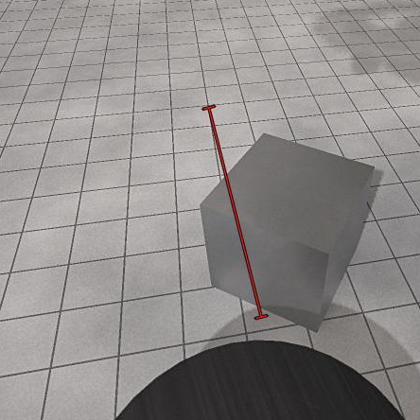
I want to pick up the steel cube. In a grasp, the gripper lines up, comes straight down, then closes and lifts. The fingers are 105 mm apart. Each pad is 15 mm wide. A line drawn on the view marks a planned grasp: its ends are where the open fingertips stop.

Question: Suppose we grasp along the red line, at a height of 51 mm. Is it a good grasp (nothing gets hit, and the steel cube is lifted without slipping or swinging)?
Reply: No
